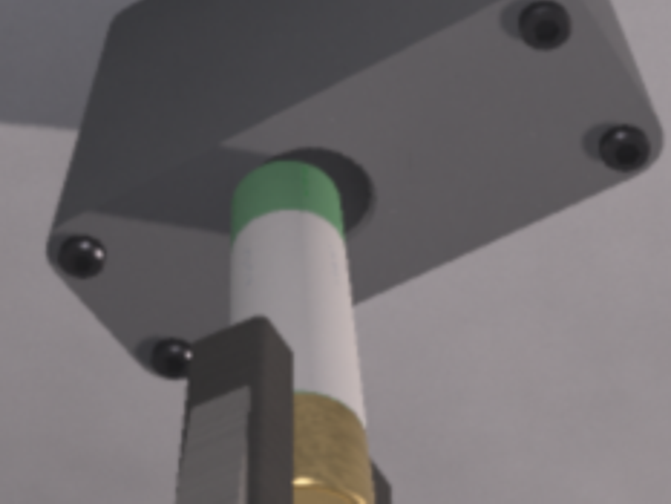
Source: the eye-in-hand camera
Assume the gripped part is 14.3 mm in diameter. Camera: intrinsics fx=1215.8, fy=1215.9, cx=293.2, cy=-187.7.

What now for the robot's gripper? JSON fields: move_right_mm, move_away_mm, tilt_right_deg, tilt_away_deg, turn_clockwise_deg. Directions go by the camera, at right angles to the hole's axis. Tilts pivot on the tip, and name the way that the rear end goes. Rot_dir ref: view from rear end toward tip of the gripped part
{"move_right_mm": 3.4, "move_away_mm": -0.5, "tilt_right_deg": -3, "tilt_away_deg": 5, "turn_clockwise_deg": 0}
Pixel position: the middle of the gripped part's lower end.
(285, 205)
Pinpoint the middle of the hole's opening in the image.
(311, 199)
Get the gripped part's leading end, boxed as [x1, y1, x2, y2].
[231, 159, 339, 249]
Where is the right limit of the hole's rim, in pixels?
(370, 201)
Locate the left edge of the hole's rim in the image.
(252, 197)
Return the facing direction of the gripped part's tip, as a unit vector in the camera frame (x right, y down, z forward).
[-0.04, -0.32, 0.95]
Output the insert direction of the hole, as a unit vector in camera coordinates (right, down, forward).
[0.02, -0.40, 0.92]
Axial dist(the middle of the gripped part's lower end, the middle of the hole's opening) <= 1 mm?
Yes
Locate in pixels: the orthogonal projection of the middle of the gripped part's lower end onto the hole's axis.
(311, 203)
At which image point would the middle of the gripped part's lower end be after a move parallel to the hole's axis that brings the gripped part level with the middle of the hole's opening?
(285, 201)
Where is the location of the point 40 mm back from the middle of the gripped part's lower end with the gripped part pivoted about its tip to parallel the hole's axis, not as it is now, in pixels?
(274, 476)
